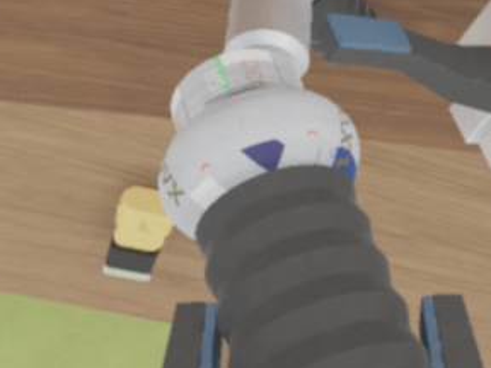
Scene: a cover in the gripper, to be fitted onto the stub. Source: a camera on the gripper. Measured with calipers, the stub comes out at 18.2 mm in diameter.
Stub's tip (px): [265, 66]
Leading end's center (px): [236, 95]
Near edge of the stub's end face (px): [268, 44]
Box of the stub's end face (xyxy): [232, 44, 299, 88]
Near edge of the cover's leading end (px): [238, 49]
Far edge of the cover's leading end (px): [233, 136]
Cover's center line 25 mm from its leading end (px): [270, 197]
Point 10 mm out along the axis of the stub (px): [262, 103]
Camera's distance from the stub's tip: 15.7 cm
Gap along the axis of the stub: 9.8 mm
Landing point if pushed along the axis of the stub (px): [240, 59]
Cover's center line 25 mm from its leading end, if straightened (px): [222, 204]
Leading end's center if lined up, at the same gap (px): [262, 103]

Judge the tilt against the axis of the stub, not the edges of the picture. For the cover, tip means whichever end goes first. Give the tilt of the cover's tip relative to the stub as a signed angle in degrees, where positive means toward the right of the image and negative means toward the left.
-20°

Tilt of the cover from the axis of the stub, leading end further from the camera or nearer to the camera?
Further

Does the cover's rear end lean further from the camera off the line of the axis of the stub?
No

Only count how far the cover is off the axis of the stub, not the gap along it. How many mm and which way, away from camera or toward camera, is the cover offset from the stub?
1.5 mm toward the camera.

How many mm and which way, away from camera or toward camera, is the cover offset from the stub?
1.5 mm toward the camera.
